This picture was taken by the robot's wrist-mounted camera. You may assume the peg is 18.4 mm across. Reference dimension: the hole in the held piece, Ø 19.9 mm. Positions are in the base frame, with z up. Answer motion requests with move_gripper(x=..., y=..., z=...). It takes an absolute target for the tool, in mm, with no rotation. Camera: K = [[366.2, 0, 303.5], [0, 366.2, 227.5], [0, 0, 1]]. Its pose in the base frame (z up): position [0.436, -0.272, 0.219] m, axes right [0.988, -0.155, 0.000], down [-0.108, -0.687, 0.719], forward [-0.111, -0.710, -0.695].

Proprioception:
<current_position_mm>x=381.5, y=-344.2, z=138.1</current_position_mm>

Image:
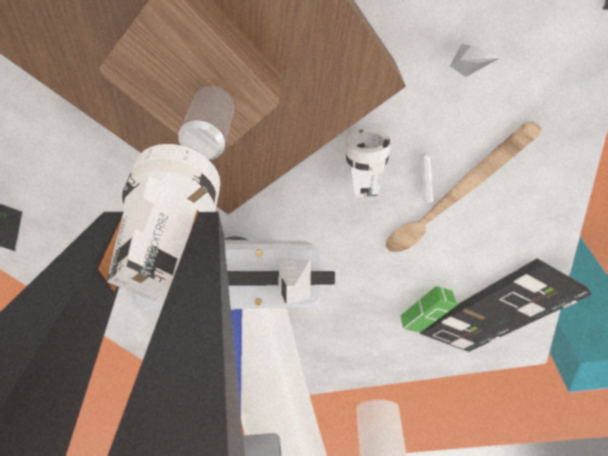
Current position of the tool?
x=381.5, y=-344.2, z=138.1
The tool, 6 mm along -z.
move_gripper(x=381.5, y=-344.2, z=132.1)
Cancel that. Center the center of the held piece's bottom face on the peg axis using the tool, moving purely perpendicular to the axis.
move_gripper(x=382.9, y=-347.8, z=138.1)
